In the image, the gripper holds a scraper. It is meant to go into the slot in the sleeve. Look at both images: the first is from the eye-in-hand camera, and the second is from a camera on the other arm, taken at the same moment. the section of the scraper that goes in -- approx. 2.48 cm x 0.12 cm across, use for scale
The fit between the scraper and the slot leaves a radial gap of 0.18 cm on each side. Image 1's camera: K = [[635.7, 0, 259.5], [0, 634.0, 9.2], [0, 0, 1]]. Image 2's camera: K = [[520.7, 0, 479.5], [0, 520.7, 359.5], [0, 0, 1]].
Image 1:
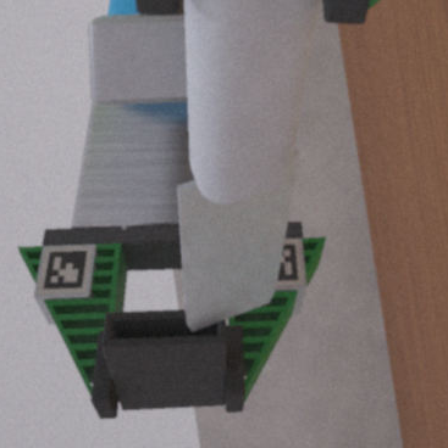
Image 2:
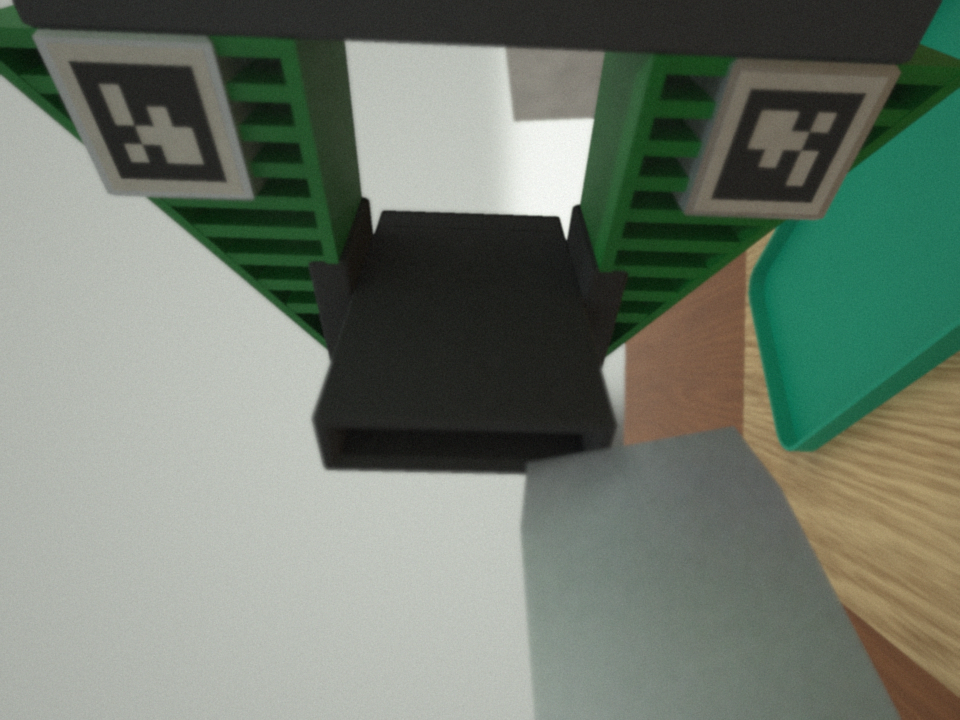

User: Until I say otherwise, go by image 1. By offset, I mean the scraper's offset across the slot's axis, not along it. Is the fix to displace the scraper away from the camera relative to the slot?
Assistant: No
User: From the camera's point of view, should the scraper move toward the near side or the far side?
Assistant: Toward the near side.
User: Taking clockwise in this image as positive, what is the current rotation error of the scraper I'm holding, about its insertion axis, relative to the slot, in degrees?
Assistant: -18°
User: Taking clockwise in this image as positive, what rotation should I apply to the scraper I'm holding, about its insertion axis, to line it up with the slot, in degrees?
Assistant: +18°
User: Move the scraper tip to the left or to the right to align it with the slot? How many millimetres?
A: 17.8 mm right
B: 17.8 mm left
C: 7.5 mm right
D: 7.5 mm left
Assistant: B
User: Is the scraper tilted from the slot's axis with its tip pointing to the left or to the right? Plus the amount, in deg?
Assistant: 0°
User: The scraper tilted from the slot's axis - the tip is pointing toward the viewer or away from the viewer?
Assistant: Away
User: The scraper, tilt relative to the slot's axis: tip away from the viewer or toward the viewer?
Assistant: Away
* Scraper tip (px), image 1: (230, 316)
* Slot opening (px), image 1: (165, 326)
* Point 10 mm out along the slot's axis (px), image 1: (163, 310)
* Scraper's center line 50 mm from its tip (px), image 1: (236, 227)
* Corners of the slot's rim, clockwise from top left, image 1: (112, 319), (217, 315), (218, 333), (110, 338)
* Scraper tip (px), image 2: (627, 446)
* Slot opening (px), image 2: (464, 449)
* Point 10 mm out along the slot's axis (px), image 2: (462, 529)
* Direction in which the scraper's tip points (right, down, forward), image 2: [-0.01, -0.67, 0.74]
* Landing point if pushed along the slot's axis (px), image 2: (625, 442)
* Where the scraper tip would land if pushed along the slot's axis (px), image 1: (230, 317)
